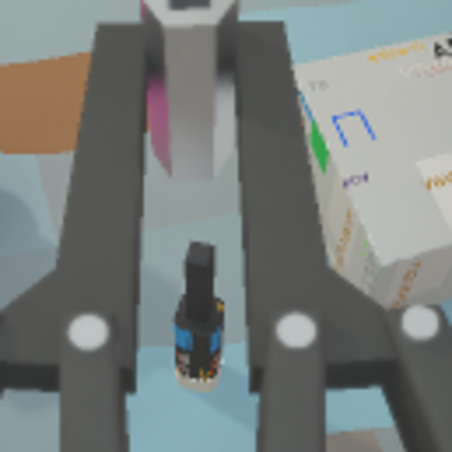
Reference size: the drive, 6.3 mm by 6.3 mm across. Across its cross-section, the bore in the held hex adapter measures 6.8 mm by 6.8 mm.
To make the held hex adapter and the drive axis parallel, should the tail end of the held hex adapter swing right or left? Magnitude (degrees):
0 deg
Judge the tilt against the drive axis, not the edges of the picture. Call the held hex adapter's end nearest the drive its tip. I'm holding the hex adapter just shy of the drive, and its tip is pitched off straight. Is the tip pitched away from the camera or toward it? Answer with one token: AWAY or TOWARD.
AWAY
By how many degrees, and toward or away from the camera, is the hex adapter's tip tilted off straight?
3 degrees, away from the camera.
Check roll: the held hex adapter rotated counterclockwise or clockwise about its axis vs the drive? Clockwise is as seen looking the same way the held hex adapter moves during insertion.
Counterclockwise
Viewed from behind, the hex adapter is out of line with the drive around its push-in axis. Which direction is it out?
Counterclockwise
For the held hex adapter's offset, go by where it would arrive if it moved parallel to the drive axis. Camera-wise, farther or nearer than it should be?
Nearer
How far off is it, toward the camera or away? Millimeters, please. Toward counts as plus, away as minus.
+8.0 mm
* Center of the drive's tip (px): (200, 251)
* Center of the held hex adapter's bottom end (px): (192, 151)
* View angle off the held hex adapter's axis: 35 deg
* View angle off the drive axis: 31 deg
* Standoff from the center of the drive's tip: 50.6 mm
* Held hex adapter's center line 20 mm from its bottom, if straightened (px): (192, 79)
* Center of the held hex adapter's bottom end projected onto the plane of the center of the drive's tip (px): (193, 280)
